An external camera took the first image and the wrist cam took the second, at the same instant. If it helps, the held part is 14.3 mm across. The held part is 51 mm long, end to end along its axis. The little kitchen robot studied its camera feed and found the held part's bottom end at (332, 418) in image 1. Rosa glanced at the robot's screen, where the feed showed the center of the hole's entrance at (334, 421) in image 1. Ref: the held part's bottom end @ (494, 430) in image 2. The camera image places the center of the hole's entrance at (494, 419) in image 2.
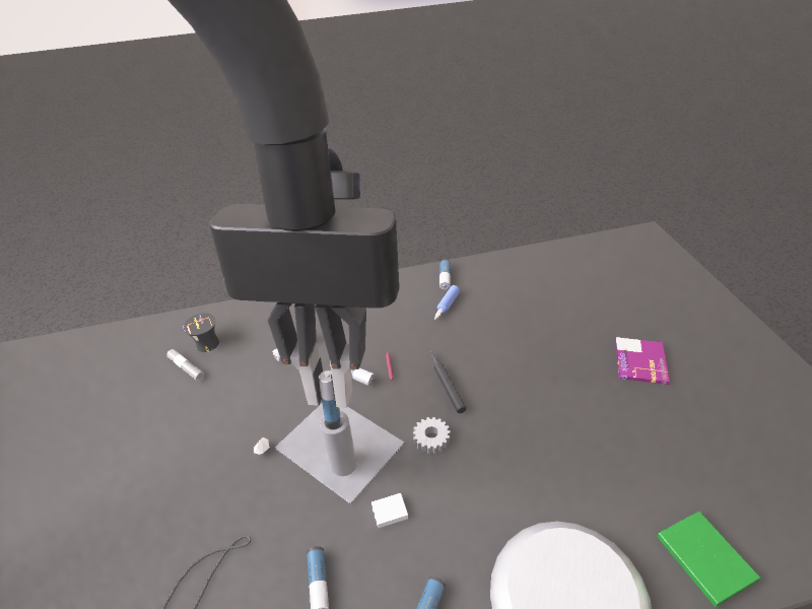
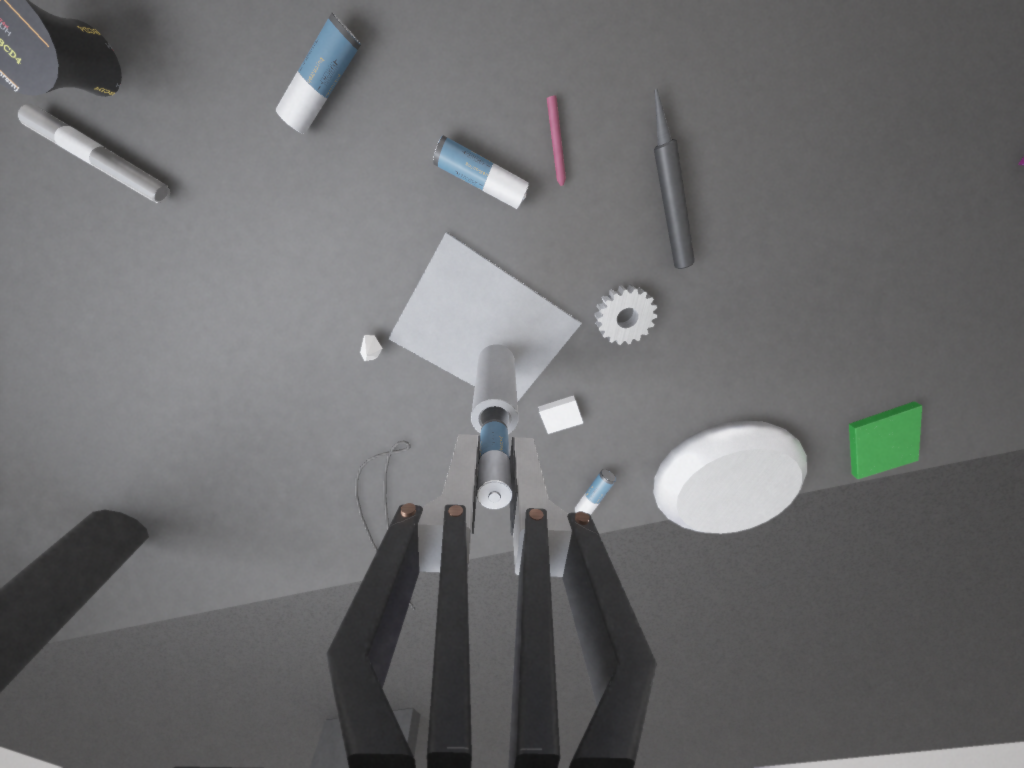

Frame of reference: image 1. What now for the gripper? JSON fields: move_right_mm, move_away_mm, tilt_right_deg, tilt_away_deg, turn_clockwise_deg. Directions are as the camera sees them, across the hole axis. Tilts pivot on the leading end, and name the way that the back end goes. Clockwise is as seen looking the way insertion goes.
{"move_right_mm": 0.8, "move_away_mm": 1.9, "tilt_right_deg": -4, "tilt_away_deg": -7, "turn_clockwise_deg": 0}
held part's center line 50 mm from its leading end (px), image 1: (327, 375)
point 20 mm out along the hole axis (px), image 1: (331, 407)
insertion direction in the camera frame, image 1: [0.05, 0.75, 0.66]
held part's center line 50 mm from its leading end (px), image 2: (494, 495)
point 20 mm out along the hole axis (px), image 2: (494, 443)
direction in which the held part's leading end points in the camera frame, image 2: [-0.02, -0.38, 0.92]
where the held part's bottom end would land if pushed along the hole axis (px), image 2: (494, 422)
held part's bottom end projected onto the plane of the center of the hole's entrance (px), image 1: (333, 423)
